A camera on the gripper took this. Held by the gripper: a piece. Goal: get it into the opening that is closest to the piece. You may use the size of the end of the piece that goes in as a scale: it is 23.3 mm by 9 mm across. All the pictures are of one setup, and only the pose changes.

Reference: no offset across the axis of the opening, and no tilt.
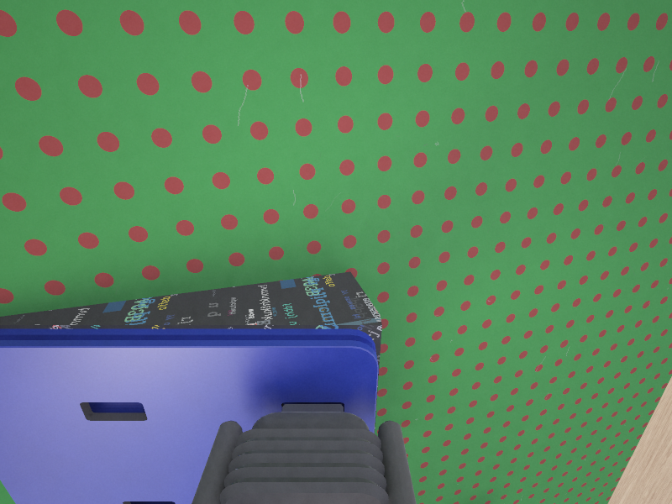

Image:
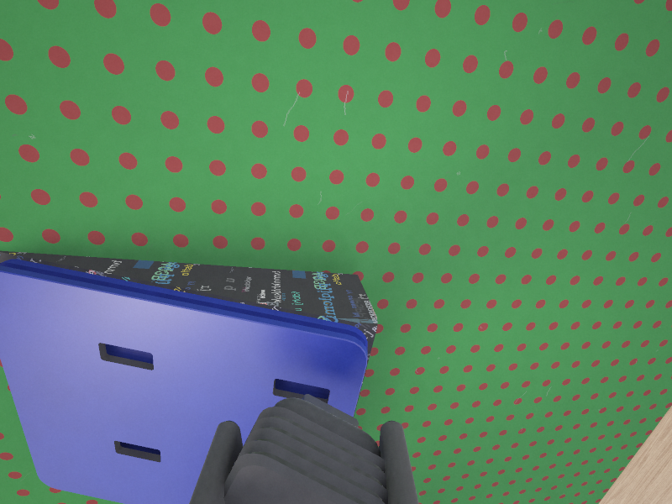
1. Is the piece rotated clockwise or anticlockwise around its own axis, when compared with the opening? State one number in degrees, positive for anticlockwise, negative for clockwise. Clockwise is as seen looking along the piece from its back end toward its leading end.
-15
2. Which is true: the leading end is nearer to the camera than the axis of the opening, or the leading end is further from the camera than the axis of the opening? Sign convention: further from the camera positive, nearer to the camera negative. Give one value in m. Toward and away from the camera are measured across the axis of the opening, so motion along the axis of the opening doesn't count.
-0.0050
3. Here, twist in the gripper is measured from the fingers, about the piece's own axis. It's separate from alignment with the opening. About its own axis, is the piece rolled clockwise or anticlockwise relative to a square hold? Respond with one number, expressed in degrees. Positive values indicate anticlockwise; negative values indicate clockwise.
-25
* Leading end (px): (328, 413)

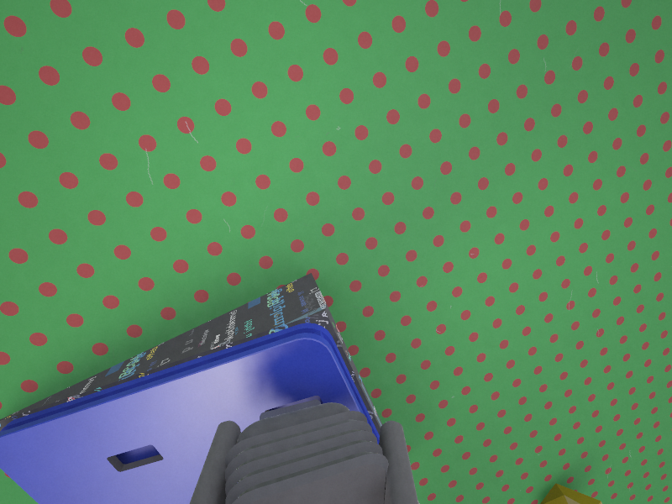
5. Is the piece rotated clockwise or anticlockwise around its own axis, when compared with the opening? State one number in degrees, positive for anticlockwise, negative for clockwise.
-22
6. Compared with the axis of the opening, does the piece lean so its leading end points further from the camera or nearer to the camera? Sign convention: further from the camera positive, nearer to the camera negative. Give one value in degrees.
4
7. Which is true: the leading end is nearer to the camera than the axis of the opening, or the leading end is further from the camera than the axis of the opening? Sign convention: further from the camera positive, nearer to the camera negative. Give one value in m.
-0.0031
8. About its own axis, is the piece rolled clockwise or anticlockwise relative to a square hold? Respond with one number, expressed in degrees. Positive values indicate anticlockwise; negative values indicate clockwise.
0
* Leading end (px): (290, 414)

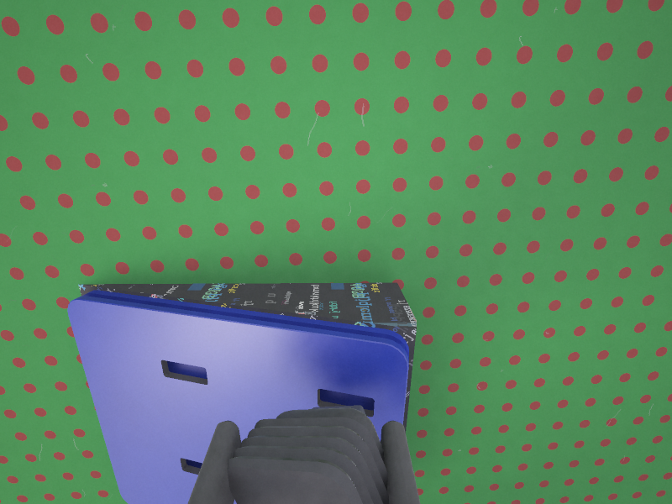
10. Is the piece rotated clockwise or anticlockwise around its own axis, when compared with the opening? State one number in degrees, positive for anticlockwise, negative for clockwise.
23
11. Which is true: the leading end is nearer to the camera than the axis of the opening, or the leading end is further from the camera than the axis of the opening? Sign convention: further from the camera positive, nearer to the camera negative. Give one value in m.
-0.0034
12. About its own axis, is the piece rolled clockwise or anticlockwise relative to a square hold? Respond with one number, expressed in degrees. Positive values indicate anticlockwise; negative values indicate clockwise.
23
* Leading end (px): (340, 415)

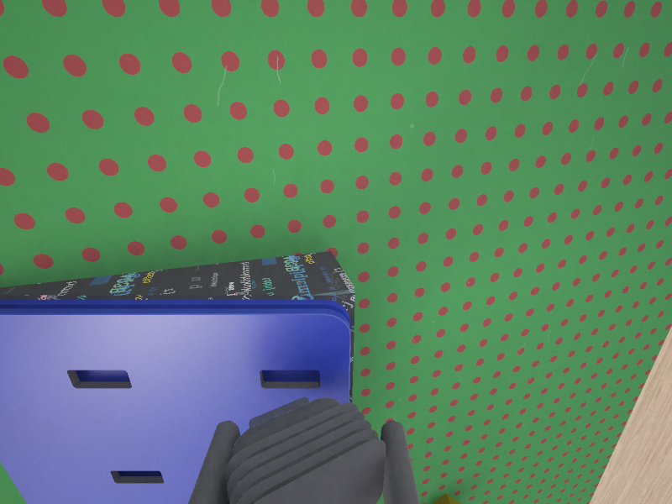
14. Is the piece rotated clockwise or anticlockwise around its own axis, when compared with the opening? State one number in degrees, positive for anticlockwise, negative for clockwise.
0
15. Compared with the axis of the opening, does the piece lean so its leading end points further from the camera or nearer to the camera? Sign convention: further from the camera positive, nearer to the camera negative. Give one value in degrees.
8
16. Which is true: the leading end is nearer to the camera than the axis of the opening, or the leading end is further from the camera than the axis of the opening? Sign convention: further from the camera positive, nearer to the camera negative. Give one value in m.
0.0077
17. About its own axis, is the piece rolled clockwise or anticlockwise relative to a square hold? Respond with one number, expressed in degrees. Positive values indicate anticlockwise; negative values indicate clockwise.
0
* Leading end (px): (279, 415)

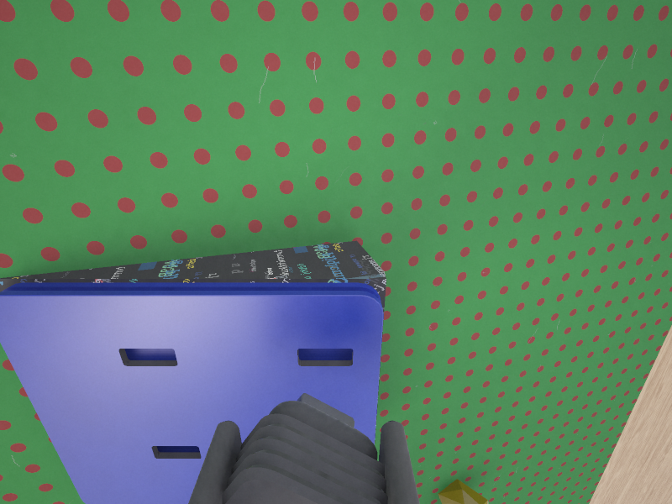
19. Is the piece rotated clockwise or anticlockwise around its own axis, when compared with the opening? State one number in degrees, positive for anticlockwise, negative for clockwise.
-30
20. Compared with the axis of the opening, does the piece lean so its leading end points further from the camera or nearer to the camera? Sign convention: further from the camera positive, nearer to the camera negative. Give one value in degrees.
-4
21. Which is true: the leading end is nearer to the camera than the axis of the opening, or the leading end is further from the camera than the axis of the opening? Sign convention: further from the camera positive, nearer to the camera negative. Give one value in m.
0.0072
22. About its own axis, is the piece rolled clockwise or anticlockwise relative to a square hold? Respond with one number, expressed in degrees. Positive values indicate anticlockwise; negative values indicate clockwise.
-30
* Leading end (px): (324, 411)

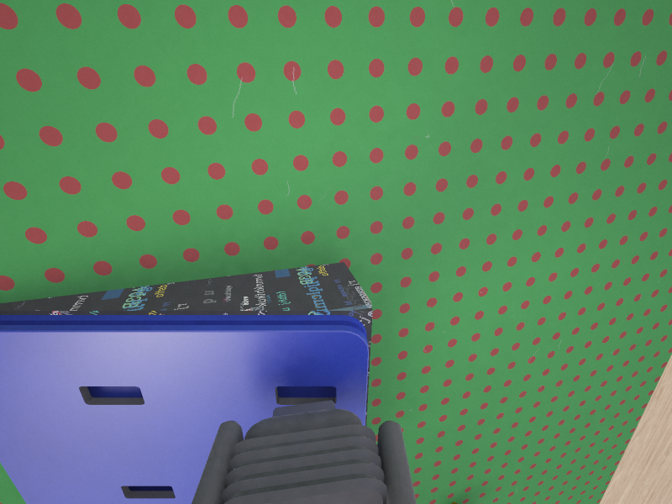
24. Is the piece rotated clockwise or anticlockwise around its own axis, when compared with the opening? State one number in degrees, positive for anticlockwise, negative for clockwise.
4
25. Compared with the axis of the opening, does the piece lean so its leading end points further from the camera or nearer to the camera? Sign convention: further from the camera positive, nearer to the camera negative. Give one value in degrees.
-2
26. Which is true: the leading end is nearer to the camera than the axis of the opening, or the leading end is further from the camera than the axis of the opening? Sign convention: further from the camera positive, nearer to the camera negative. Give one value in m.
0.0023
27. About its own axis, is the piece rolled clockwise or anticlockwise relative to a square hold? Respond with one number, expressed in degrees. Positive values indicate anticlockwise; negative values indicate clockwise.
4
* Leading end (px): (305, 411)

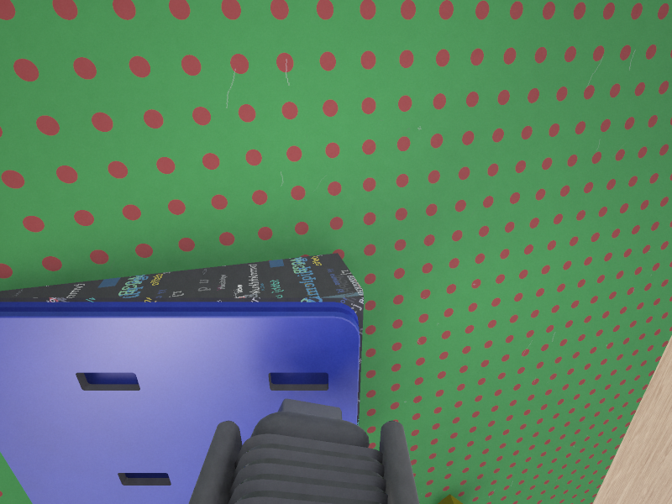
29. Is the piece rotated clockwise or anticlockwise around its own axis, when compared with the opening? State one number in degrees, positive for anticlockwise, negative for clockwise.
-20
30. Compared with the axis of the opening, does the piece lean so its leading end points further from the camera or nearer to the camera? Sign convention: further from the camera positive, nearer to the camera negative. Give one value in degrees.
-9
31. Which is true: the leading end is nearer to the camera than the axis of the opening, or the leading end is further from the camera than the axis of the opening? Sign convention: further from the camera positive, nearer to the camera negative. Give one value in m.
0.0035
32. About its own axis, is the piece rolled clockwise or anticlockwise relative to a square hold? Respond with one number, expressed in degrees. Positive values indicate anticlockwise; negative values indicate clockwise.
-21
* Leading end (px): (309, 409)
